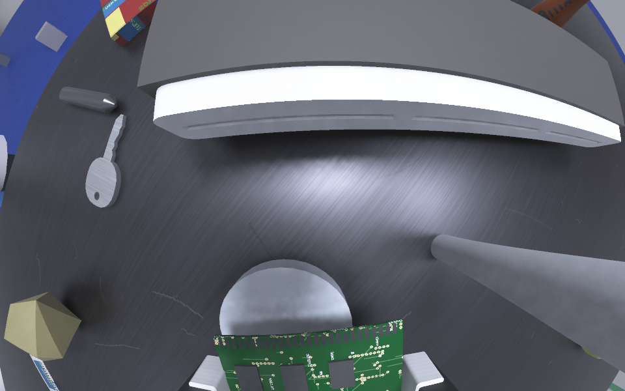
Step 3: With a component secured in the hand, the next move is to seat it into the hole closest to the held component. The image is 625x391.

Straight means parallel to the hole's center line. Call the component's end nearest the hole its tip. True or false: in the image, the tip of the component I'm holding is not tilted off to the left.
False
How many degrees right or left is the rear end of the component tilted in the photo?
4° right.
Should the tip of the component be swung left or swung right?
It should be swung right.
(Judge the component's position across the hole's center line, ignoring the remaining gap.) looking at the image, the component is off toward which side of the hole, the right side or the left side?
the right side
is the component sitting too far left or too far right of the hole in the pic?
too far right
